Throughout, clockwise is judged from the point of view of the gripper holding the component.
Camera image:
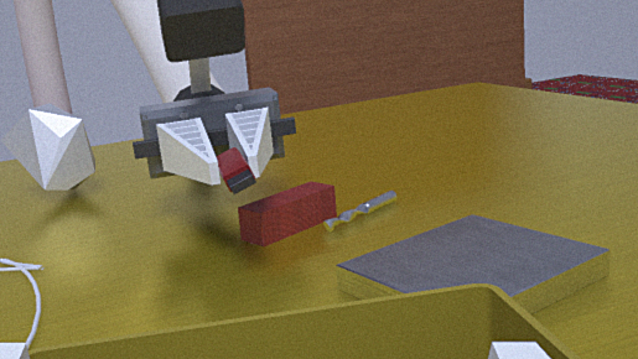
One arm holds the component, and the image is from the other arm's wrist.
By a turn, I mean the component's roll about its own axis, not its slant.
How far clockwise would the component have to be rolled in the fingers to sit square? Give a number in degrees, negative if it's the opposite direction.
-20

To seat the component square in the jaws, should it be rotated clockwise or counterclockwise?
Counterclockwise
